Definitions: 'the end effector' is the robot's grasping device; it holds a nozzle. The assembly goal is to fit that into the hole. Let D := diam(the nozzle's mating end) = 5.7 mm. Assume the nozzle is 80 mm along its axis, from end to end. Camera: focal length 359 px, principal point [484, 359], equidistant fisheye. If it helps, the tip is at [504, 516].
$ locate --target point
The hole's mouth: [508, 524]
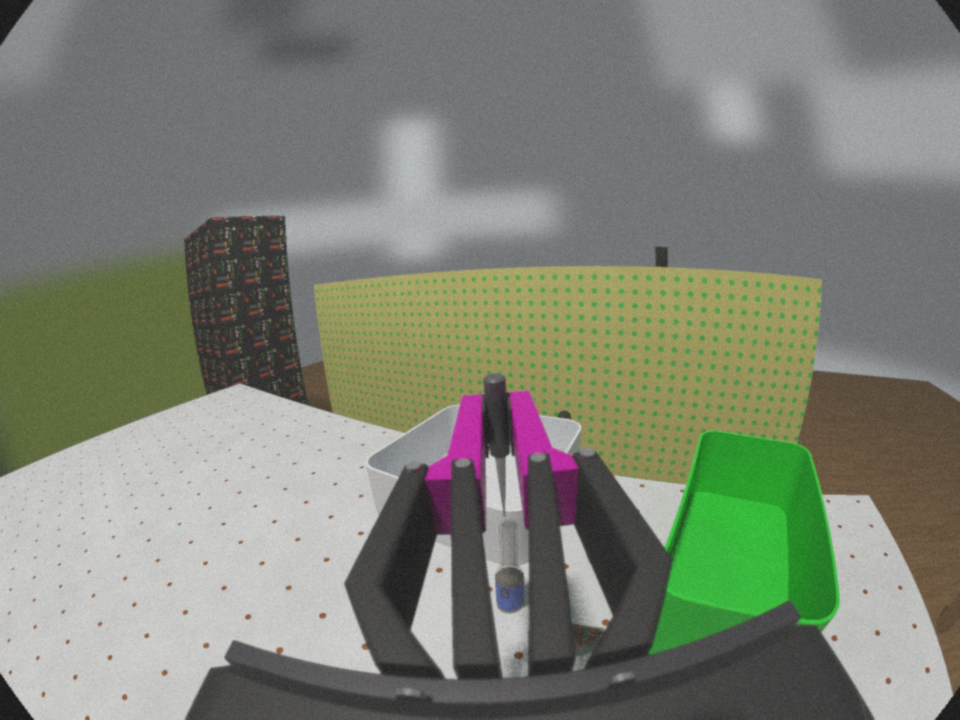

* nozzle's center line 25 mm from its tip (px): [501, 479]
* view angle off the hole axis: 49°
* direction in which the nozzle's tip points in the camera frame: [0.08, 0.95, 0.30]
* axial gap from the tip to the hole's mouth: 20.7 mm
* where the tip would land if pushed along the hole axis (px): [505, 543]
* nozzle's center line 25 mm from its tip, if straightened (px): [503, 478]
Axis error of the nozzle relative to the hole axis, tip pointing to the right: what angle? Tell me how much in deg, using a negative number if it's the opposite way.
1
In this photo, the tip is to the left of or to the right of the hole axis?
left
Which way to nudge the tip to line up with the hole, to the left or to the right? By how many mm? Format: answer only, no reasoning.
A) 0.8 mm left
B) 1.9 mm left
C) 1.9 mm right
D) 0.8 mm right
C
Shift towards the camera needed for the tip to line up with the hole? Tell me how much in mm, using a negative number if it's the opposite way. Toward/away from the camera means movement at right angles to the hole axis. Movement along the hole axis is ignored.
-16.8
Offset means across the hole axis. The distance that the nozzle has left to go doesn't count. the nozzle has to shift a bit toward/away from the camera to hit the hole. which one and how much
away, 16.8 mm
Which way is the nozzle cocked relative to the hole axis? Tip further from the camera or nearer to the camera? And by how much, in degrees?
3° further
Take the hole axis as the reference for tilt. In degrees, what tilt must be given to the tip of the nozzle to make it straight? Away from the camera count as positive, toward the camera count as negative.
-3°
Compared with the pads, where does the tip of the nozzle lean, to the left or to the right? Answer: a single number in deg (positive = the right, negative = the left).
0
